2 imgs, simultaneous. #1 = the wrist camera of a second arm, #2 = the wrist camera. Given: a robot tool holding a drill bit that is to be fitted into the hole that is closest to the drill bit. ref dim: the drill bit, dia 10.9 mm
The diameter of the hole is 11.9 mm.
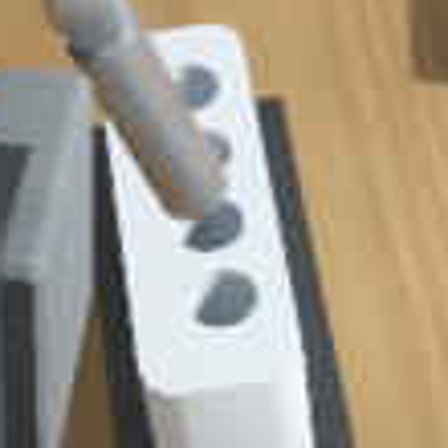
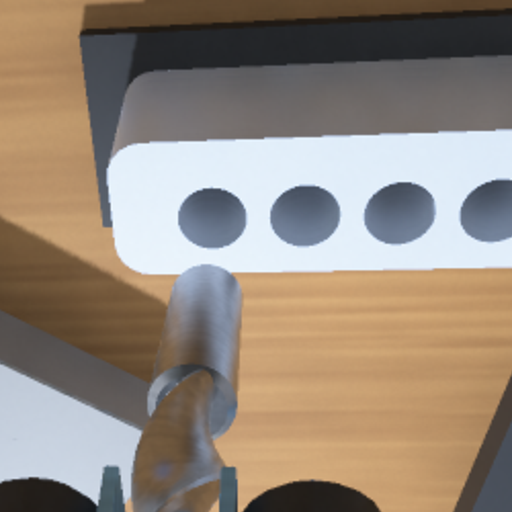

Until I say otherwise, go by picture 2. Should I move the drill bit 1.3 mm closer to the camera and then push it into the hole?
Not yet. That move goes the wrong way. Tilt the drill bit's rear end 14° farther from the camera, pivoting on its leading end. Move the drill bit 1.3 mm farther from the camera. Then push it straight in.
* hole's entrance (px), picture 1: [221, 298]
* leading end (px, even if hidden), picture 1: [196, 196]
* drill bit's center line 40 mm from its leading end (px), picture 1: [93, 18]
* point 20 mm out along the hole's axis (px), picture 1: [208, 216]
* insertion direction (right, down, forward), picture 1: [0.10, 0.62, 0.78]
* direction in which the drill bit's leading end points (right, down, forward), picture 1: [0.34, 0.57, 0.75]
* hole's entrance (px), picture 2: [212, 219]
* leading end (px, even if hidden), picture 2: [206, 296]
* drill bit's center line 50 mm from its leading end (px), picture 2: [184, 457]
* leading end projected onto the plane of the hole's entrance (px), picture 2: [213, 212]
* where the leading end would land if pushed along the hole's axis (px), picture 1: [213, 298]

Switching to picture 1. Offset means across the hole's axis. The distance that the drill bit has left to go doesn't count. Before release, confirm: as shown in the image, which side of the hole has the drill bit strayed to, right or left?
Left

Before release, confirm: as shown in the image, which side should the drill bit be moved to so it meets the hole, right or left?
Right
